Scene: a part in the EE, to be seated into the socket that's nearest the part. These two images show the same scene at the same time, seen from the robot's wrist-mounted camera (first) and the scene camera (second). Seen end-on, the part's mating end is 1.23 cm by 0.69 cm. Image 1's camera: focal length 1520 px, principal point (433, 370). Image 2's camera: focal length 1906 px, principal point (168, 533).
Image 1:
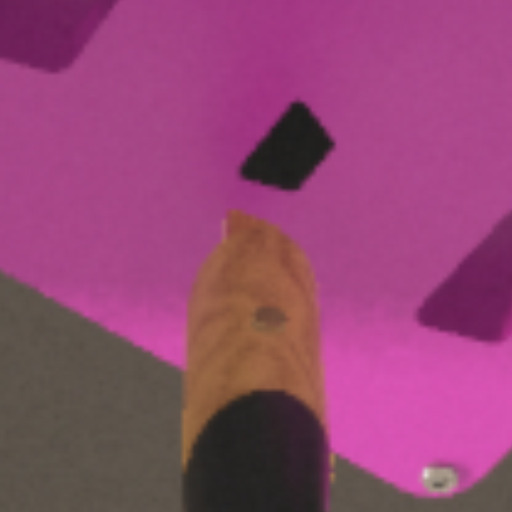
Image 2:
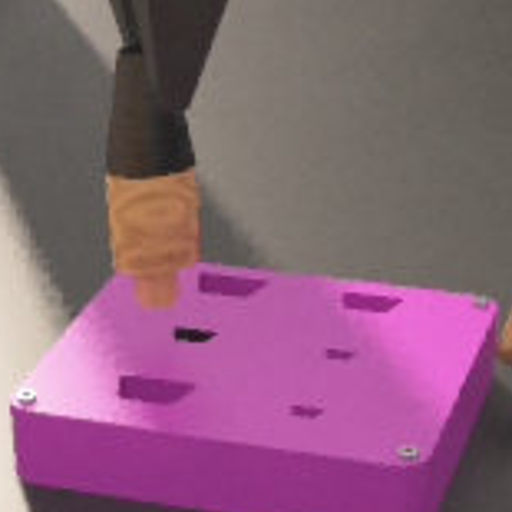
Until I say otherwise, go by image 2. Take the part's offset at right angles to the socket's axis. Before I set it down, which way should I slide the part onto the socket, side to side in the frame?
Right
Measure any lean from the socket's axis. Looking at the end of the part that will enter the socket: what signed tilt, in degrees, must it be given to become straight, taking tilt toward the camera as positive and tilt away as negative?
3°
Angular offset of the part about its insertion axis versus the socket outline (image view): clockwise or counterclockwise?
counterclockwise
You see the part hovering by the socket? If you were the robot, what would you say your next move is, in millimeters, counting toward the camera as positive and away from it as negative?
+2.3 mm
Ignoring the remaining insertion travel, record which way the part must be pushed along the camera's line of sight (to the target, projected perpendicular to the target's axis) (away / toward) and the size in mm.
Toward, 2.3 mm
